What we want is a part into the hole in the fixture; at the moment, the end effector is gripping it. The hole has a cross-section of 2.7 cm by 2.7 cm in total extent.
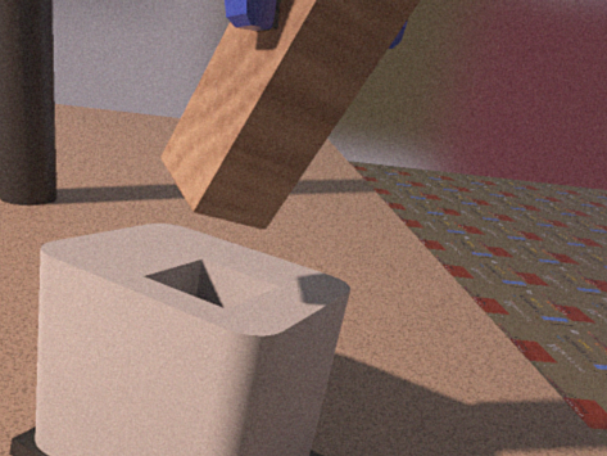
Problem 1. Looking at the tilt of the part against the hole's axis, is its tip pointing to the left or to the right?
Left
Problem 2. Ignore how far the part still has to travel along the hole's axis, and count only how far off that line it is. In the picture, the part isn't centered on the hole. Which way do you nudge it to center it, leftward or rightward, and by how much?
Rightward, 3.5 mm
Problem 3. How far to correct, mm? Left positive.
-3.5 mm
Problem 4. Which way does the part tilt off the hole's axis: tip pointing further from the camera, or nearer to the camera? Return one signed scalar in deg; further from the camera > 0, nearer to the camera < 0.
12
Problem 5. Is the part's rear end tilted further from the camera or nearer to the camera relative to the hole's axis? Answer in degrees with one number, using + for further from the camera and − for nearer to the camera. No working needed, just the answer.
-12
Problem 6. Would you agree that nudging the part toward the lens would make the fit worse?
Yes
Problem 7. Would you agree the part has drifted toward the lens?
Yes
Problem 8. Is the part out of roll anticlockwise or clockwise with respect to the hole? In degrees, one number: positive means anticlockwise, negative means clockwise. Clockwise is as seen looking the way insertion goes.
-25
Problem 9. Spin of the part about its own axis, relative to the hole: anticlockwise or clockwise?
Clockwise
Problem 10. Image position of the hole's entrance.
(212, 281)
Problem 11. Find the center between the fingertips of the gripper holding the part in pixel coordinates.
(319, 39)
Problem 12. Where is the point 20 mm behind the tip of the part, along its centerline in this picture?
(252, 127)
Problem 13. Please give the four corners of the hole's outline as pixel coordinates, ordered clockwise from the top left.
(142, 276), (201, 259), (278, 286), (226, 309)
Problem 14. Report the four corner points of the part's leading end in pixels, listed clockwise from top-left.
(163, 163), (227, 182), (259, 229), (193, 212)
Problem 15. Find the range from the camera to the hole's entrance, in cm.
15.3 cm
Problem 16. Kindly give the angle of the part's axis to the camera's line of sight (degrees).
68
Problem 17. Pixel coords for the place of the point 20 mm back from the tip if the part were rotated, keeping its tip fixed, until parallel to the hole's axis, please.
(223, 113)
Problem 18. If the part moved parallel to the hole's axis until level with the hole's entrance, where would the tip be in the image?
(199, 284)
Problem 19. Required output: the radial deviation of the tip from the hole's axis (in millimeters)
5.6
